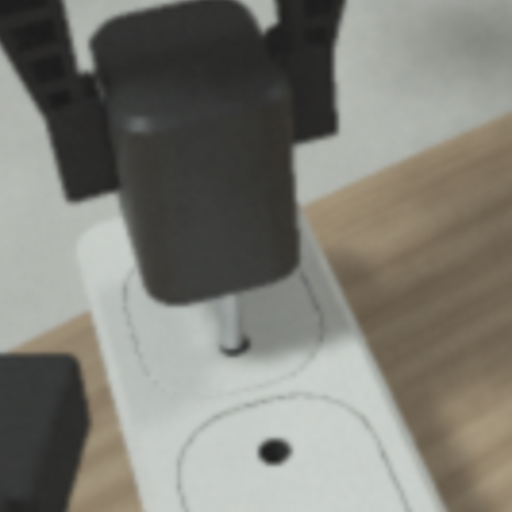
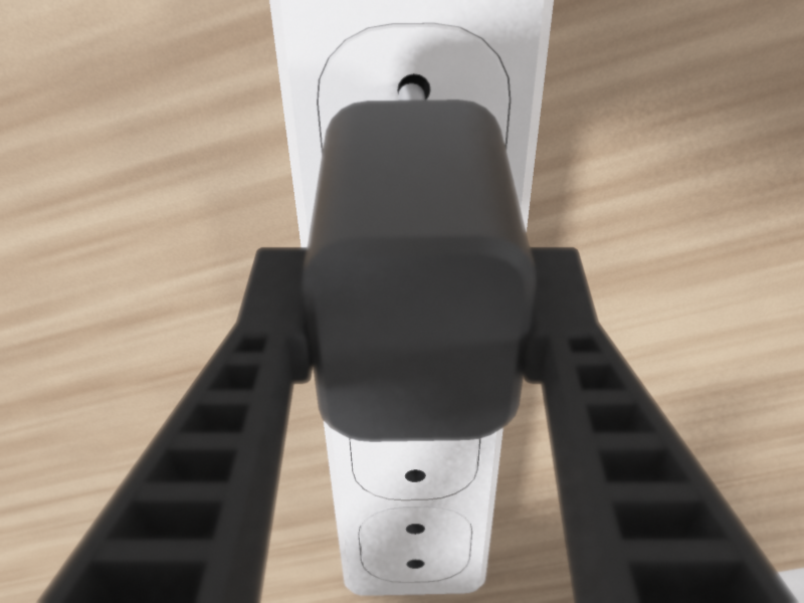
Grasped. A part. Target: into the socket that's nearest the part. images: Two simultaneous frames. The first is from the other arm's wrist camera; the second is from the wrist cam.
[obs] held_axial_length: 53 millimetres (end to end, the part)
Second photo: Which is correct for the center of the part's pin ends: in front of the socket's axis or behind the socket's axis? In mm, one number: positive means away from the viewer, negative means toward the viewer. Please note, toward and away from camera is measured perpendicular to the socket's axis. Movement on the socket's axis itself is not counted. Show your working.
The second photo: tip at [411, 146], socket at [414, 141]
The first photo: tip at [218, 305], socket at [221, 308]
Let g be the gap along the axis, d the offset away from the second photo's camera, and s the offset to the right in the second photo
s ≈ -0.5 mm
In the second photo it looks 0.9 mm out along the axis: 0.47 g + 0.89 d = 0.9
In the first photo it looks 0.5 mm out along the axis: 0.72 g - 0.68 d + 0.13 s = 0.5
Solving: g = 1.2 mm, d = 0.4 mm
Answer: +0.4
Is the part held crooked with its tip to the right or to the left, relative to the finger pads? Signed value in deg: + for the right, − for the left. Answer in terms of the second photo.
-1
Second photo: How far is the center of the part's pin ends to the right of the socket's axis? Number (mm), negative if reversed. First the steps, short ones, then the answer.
Tip at [411, 146], socket at [414, 141]
Gap along the axis ≈ 1.2 mm
Pushed straight in, it lands at [411, 143]
Its miss has a component of 2.7 px to the left
Scale that way ≈ 5.65 px/mm
Offset = 2.7 / 5.65 = 0.5 mm
Answer: -0.5
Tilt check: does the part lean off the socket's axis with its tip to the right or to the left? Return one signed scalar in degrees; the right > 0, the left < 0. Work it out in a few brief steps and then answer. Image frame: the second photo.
Tip at [411, 146]
50 mm back along its center line: [418, 341]
If it were straight, that would be at [419, 342]
The difference has a component of 0.6 px to the left
At about 8.13 px/mm, that's 0.6 / 8.13 = 0.1 mm
Its rear end leans asin(0.1 / 50) = 0° that way
Answer: 0
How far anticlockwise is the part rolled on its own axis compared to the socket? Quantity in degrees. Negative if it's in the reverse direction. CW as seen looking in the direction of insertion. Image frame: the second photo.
0
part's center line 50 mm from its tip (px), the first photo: [185, 68]
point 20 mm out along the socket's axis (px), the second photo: [417, 202]
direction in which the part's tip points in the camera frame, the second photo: [-0.02, -0.65, 0.76]
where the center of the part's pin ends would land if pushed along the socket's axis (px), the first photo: [219, 310]
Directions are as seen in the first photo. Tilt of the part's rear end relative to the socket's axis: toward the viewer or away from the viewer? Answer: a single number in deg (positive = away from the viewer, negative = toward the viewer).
0
